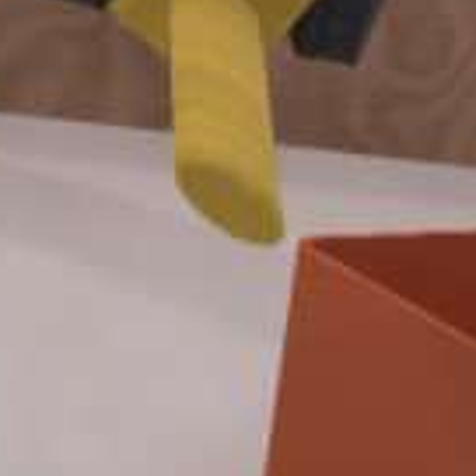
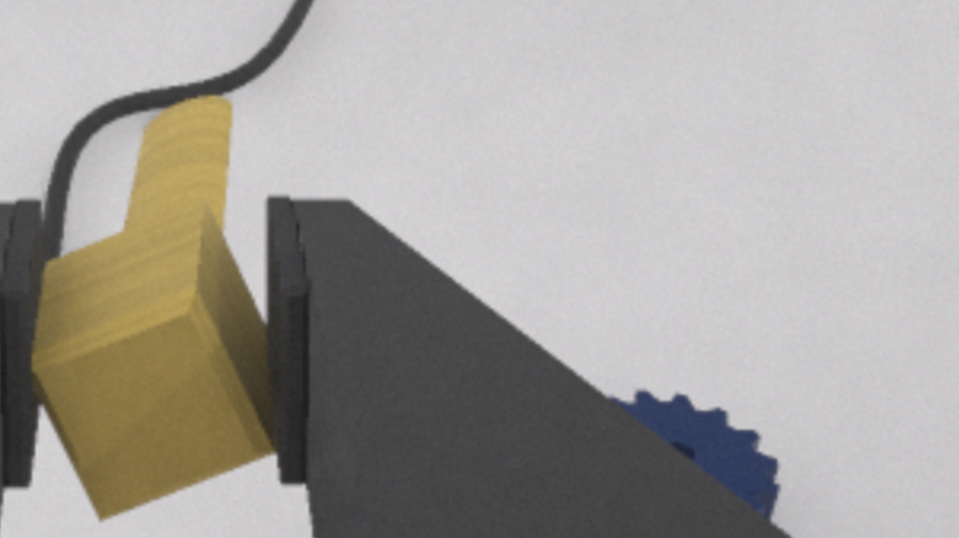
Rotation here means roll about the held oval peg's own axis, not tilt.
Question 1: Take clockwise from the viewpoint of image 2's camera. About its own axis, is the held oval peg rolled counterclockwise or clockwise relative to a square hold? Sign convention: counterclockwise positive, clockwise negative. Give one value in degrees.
24

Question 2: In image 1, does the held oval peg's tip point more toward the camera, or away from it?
Toward

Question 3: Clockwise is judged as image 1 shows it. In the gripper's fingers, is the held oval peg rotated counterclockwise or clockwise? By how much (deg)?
24 deg clockwise

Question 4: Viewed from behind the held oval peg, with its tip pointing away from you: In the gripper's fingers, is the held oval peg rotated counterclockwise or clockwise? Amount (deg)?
24 deg counterclockwise
